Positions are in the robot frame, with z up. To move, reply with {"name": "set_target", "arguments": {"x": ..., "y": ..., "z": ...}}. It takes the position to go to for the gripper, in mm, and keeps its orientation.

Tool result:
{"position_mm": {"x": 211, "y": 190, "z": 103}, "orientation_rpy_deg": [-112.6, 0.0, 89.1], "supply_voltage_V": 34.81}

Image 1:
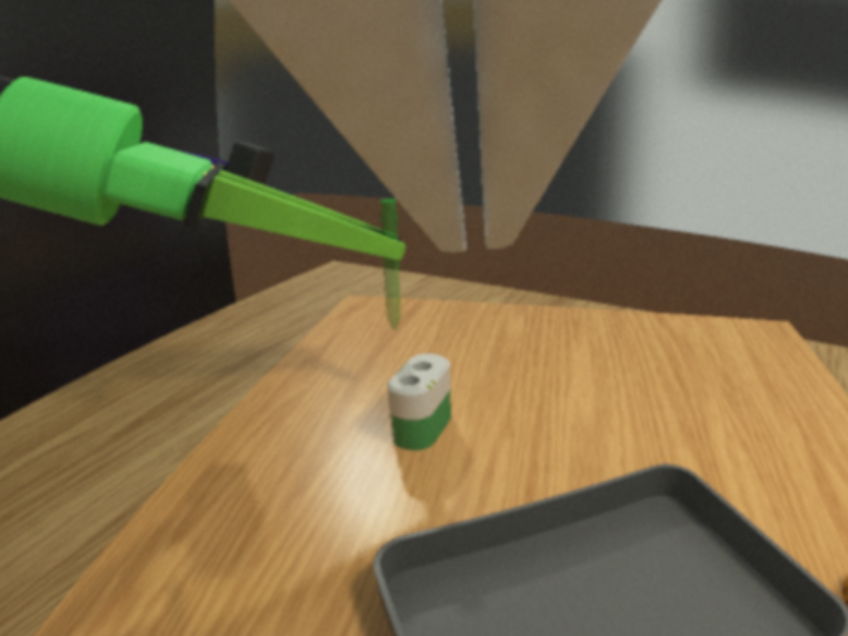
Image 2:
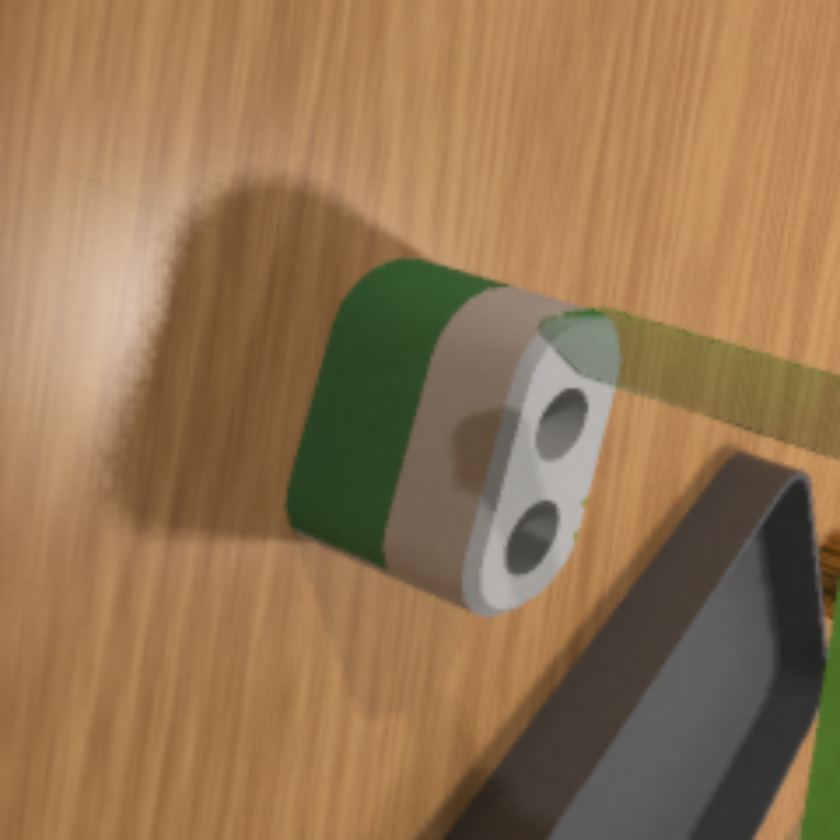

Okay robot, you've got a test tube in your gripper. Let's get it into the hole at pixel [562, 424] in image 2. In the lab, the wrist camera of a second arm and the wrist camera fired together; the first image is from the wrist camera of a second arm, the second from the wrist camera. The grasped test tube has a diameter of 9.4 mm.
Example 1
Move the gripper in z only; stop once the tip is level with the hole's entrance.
{"name": "set_target", "arguments": {"x": 211, "y": 190, "z": 91}}

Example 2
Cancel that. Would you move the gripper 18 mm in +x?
{"name": "set_target", "arguments": {"x": 229, "y": 190, "z": 103}}
